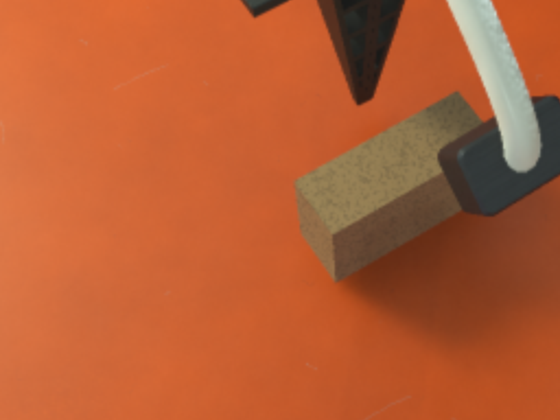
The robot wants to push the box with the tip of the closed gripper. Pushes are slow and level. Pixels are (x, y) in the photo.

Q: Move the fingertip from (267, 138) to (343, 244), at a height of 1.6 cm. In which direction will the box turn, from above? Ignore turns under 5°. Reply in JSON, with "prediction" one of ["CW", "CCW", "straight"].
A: {"prediction": "CCW"}
